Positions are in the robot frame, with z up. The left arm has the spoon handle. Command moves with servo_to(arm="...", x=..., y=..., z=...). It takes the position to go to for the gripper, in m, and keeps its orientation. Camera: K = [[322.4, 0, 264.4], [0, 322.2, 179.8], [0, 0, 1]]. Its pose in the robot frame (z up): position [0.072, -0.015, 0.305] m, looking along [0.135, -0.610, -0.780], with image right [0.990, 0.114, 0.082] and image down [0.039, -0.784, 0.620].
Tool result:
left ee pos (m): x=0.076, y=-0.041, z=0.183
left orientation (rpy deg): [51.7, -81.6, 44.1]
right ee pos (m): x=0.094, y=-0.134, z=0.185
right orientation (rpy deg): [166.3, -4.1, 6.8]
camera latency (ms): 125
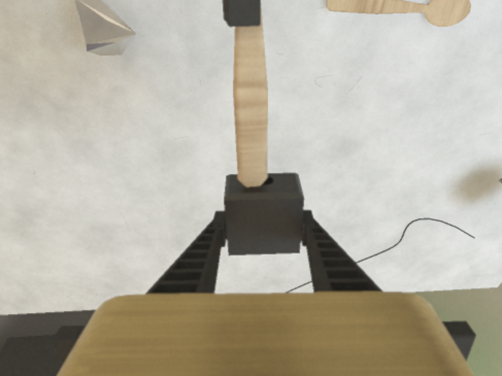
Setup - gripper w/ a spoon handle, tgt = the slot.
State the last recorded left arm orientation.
[51.7, -81.6, 44.1]
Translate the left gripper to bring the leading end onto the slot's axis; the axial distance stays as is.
servo_to(arm="left", x=0.079, y=-0.041, z=0.180)
